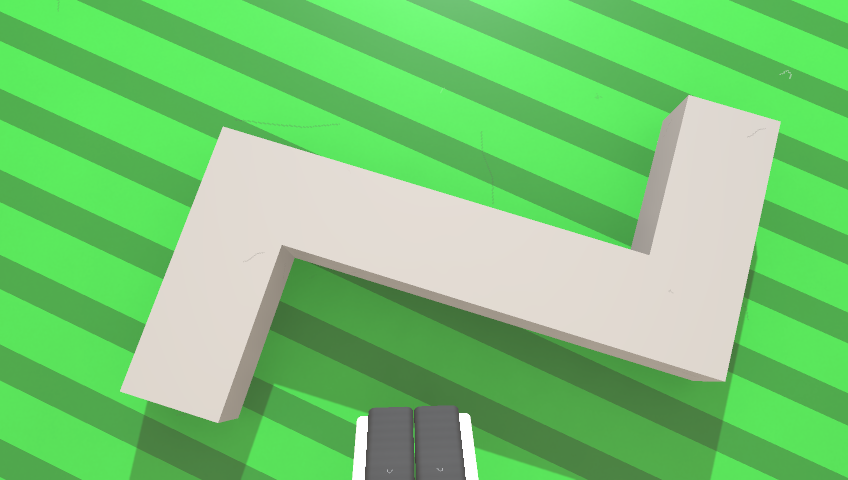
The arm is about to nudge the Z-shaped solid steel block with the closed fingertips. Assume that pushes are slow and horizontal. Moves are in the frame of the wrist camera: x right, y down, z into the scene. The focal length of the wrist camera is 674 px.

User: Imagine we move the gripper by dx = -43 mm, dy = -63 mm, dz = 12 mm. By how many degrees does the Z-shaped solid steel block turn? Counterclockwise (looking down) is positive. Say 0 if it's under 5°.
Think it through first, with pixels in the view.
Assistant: The push goes from (414, 435) to (241, 170).
In the view, it goes mostly up.
The center of mass is at (463, 256).
The push's line passes left of the center of mass.
Pushing up, left of the center of mass, turns it clockwise.
Answer: -22
